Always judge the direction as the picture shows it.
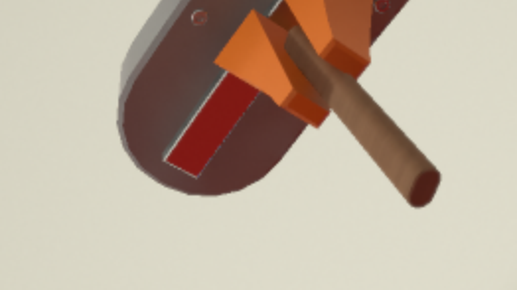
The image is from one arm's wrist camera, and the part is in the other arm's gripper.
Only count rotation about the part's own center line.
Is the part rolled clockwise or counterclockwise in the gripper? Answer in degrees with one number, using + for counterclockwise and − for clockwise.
18
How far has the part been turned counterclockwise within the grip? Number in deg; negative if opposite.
18
